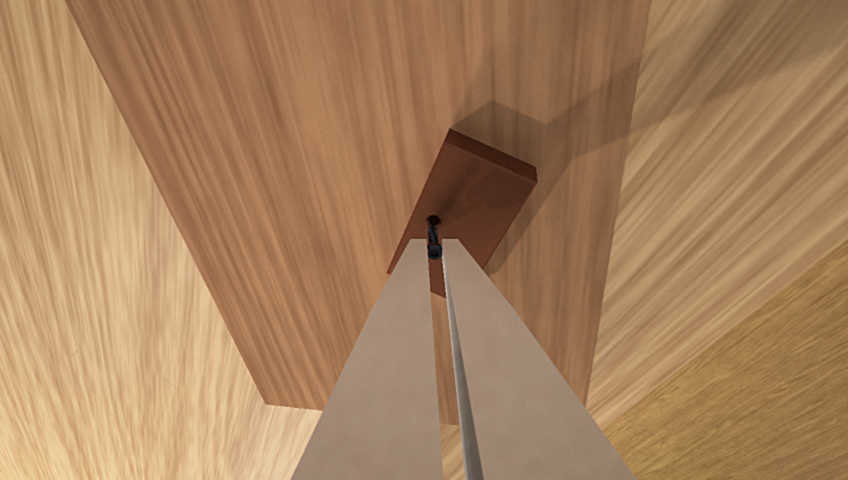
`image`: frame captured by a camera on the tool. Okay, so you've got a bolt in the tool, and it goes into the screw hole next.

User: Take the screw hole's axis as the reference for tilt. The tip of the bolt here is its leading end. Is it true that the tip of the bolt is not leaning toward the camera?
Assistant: Yes

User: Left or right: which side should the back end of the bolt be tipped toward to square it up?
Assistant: Left

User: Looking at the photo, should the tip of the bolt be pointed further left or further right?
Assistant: It should be pointed further right.

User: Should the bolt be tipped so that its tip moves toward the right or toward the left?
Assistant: Its tip should move toward the right.

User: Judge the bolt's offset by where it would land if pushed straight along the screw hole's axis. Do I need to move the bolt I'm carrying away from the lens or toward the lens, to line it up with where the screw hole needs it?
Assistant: I need to move it toward the lens.
